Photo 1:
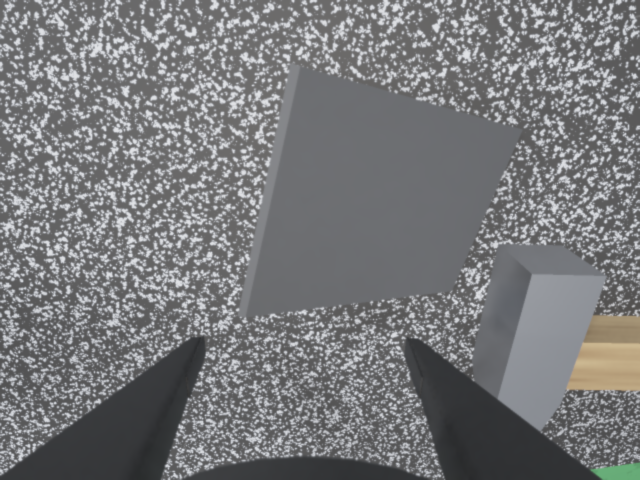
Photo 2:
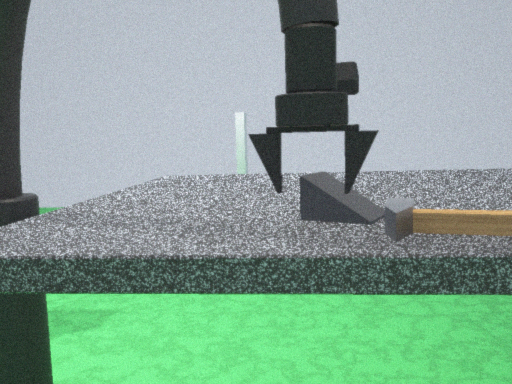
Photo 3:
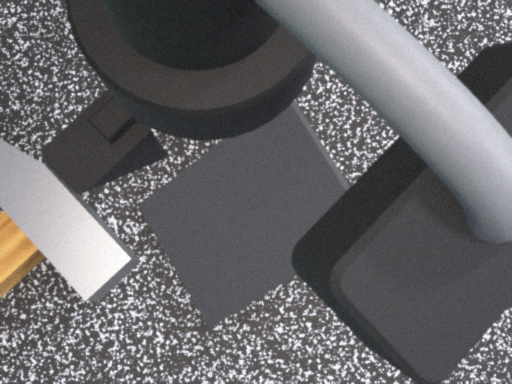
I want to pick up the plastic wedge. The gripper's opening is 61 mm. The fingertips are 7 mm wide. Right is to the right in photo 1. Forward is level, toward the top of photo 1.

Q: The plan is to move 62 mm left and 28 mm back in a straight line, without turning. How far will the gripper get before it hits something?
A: All the way
